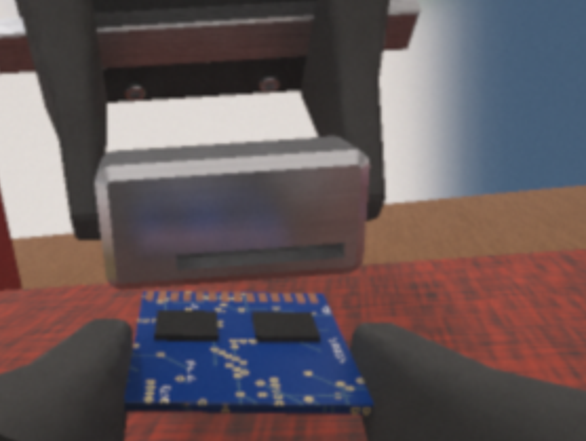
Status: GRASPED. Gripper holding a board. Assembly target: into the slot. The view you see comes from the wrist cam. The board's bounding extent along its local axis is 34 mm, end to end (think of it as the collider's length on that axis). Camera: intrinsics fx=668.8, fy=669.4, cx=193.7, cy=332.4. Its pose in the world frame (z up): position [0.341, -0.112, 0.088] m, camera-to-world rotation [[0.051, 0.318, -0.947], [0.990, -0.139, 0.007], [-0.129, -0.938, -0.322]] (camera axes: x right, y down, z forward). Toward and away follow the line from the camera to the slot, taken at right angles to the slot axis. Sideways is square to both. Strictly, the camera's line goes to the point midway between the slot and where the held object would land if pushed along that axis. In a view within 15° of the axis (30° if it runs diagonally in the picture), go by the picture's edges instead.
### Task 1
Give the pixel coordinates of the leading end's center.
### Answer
(233, 296)
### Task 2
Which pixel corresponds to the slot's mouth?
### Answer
(260, 256)
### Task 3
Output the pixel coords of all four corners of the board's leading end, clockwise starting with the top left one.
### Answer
(143, 290), (322, 293), (322, 302), (143, 299)
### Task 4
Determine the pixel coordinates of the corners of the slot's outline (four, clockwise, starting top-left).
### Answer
(175, 254), (345, 242), (344, 257), (176, 270)
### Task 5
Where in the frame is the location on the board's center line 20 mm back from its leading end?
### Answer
(240, 353)
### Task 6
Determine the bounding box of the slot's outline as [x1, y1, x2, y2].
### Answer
[175, 242, 345, 270]
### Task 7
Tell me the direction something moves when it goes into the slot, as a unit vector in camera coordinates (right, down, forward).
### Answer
[-0.07, -0.43, 0.90]
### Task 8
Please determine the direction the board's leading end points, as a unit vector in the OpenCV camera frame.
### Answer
[0.00, -0.43, 0.90]
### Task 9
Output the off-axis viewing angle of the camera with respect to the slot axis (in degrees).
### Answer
21
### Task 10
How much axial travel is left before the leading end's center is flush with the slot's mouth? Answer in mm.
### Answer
13.0 mm
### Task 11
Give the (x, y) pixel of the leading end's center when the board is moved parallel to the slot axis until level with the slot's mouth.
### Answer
(224, 268)
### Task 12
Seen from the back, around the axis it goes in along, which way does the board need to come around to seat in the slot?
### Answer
Counterclockwise
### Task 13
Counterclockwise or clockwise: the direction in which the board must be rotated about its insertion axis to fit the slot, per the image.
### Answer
counterclockwise
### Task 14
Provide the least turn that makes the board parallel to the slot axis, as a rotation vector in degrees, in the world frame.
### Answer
[0, 0, 4]
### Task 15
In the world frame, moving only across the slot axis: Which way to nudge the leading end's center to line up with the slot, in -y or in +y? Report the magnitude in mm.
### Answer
6.7 mm +y
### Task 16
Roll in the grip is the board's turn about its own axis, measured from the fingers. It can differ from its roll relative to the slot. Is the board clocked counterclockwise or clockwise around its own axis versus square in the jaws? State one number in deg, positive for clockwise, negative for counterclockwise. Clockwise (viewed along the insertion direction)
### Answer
0
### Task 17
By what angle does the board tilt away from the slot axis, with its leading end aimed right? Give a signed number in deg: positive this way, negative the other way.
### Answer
4
